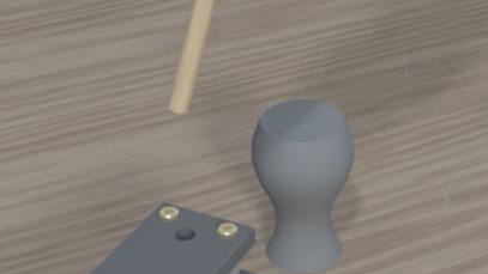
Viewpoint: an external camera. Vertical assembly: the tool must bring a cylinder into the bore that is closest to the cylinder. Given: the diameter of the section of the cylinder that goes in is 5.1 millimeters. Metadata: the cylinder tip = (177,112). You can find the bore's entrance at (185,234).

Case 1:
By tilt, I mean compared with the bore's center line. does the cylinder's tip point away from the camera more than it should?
no

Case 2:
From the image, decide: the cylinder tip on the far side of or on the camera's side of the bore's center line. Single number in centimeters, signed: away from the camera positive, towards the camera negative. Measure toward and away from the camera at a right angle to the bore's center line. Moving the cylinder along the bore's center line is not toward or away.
-0.1

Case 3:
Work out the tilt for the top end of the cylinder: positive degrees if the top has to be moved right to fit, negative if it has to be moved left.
-17.8°

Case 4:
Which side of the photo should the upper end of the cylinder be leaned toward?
The left.
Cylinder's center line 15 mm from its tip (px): (191,56)
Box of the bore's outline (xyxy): [174, 228, 195, 240]
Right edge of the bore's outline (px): (195,233)
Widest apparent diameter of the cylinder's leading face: 14 px
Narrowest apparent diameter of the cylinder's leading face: 5 px
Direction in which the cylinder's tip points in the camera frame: [-0.27, 0.91, 0.32]
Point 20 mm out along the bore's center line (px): (179,173)
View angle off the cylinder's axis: 70.8°
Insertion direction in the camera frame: [0.01, 0.85, 0.52]
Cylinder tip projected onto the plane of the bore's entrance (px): (188,236)
